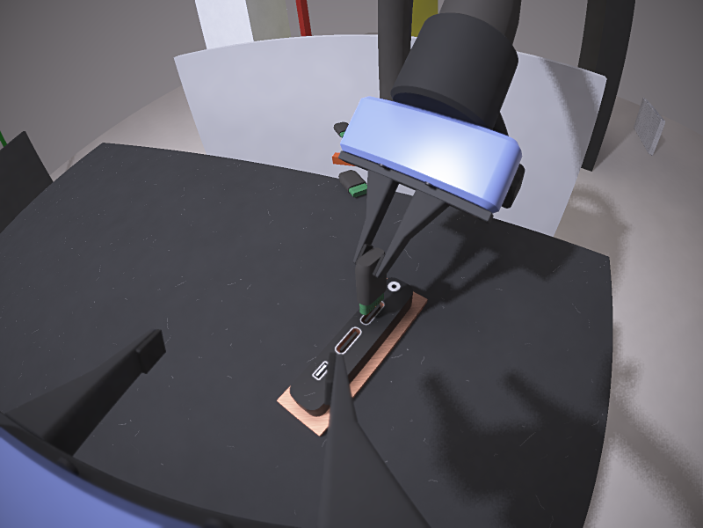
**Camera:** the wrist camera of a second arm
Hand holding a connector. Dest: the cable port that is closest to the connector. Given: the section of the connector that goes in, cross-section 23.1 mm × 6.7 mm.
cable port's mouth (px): (372, 312)
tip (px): (372, 305)
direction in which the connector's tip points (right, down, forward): [0.06, 0.76, 0.64]
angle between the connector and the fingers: 38 degrees
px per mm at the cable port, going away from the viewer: 1.1
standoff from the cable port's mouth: 9.9 mm
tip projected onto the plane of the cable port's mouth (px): (372, 312)
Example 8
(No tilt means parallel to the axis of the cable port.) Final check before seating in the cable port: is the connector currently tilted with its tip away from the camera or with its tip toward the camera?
It is tilted with its tip 8° toward the camera.
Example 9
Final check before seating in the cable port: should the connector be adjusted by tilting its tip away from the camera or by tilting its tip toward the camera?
It should be adjusted by tilting its tip 8° away from the camera.
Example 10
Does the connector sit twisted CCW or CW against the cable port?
It sits twisted 4° CW.
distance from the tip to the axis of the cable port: 0.1 mm
